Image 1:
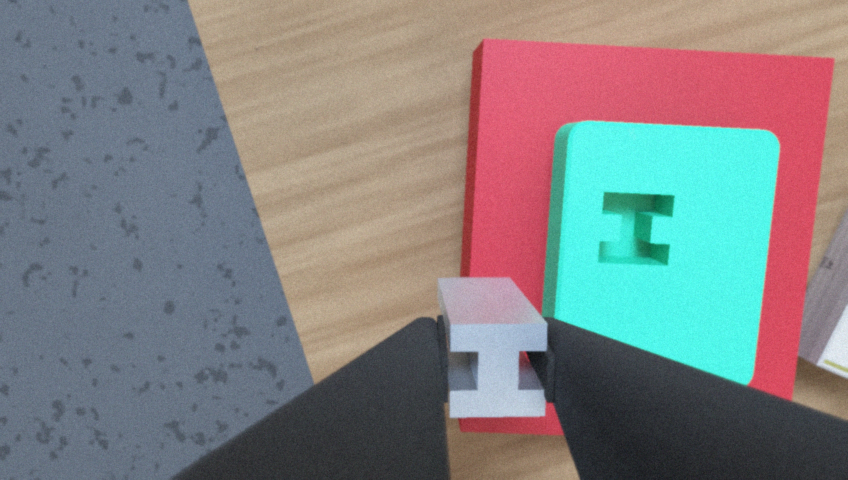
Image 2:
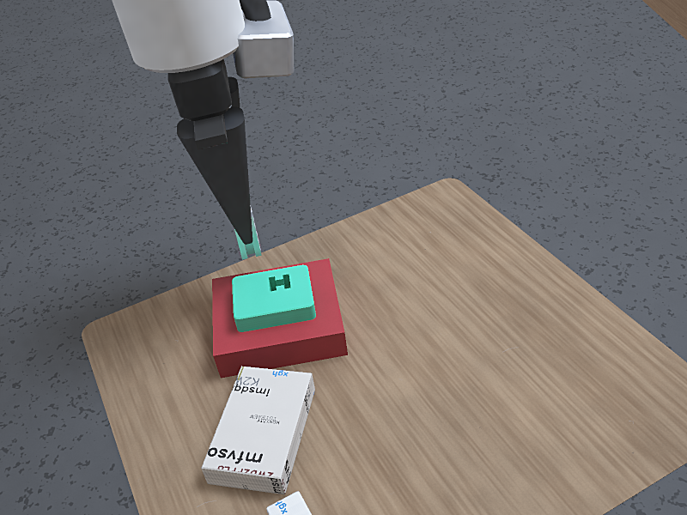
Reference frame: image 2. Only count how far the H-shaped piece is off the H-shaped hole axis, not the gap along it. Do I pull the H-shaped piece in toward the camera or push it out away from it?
Pull it in toward the camera, 31 mm.

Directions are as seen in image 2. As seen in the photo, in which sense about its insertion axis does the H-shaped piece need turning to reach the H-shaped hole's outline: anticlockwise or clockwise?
clockwise

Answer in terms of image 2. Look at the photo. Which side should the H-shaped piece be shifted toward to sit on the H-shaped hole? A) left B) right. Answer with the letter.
B

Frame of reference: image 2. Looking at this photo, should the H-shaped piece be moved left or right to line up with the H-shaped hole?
It should be moved right.
